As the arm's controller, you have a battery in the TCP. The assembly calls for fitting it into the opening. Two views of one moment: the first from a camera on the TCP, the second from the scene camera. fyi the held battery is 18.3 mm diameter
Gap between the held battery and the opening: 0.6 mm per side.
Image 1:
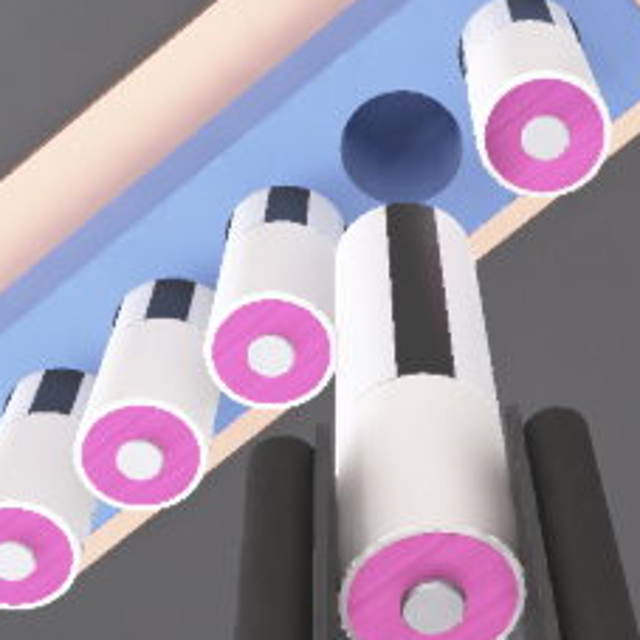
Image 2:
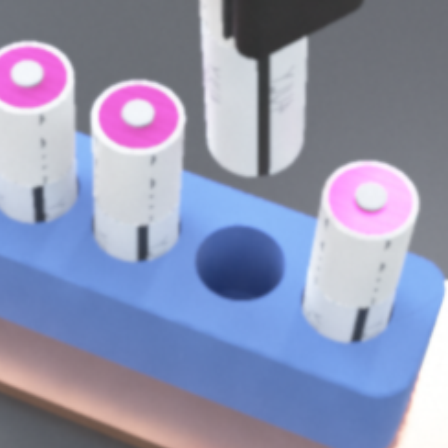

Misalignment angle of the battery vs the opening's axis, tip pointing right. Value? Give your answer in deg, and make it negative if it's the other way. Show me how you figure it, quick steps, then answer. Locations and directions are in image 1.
Tip at (404, 261)
50 mm back along its center line: (424, 501)
If it were straight, that would be at (412, 462)
The difference has a component of 11.0 px right
At about 9.67 px/mm, that's 11.0 / 9.67 = 1.1 mm
Its rear end leans asin(1.1 / 50) = 1° that way, so its tip points left
Answer: -1

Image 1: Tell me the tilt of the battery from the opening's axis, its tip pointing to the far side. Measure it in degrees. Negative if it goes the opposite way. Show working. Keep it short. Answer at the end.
If it were straight, the battery would be seen about 25° from end-on
It's seen about 30° from end-on
Its rear end leans 30 - 25 = 5° to the far side, so its tip points to the near side
Answer: -5
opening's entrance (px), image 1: (402, 148)
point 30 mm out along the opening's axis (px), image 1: (405, 222)
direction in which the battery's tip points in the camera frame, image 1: [-0.14, -0.43, 0.89]
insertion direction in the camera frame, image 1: [-0.12, -0.34, 0.93]
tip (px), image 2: (255, 137)
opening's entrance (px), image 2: (240, 262)
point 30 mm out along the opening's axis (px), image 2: (249, 181)
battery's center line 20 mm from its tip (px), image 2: (254, 76)
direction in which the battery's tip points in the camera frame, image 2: [0.08, 0.47, 0.88]
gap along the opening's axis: 44.0 mm
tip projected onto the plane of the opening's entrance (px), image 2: (240, 261)
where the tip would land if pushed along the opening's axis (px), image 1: (399, 146)

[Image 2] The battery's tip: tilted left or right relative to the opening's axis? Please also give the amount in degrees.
right, 4 deg
